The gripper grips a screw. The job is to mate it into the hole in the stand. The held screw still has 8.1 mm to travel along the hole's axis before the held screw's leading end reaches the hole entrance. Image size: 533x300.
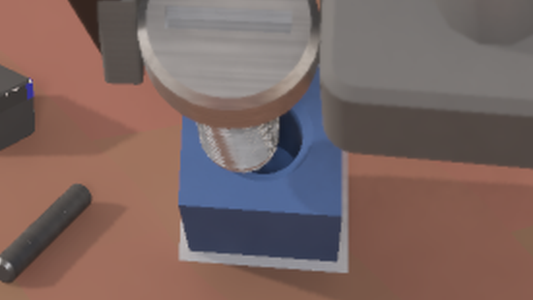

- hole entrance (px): [261, 131]
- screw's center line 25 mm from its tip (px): [235, 95]
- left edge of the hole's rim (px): [220, 133]
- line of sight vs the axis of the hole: 17°
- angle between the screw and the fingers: 20°
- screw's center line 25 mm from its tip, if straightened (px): [235, 95]
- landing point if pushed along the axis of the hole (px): [240, 146]

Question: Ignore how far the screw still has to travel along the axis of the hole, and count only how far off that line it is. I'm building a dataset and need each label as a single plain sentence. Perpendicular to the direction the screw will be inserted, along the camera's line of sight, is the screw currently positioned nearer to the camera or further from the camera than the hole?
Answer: It is positioned nearer to the camera.

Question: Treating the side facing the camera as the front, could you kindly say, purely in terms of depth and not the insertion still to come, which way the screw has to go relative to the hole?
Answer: Toward the back

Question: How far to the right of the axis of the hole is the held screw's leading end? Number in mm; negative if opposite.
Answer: -4.5

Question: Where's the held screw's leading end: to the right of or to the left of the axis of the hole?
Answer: left

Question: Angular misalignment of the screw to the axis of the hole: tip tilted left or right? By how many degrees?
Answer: 0°
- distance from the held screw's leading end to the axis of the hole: 5.5 mm
